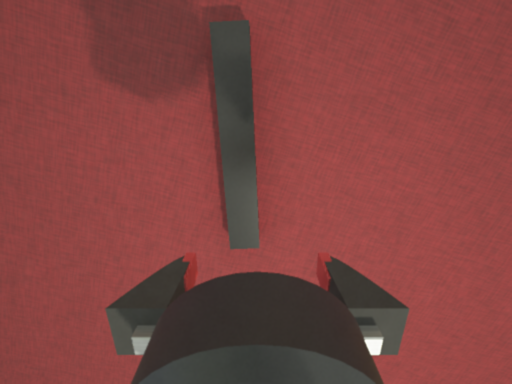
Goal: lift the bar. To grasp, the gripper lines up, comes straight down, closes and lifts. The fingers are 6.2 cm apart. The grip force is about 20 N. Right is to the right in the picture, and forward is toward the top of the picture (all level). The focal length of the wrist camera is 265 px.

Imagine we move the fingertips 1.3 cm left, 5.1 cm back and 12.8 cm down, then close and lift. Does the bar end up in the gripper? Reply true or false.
true

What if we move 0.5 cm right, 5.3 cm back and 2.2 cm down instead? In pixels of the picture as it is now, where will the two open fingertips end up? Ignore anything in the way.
(217, 310) and (310, 310)

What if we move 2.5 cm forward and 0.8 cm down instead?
(196, 213) and (317, 213)

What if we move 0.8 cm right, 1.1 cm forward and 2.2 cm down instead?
(217, 225) and (324, 225)

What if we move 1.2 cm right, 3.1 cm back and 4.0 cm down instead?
(230, 266) and (318, 266)

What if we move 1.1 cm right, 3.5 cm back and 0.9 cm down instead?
(224, 303) and (328, 303)

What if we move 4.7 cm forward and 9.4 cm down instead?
(217, 141) and (296, 141)

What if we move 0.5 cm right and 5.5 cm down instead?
(220, 216) and (307, 216)

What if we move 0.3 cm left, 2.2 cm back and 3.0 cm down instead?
(204, 264) and (299, 264)
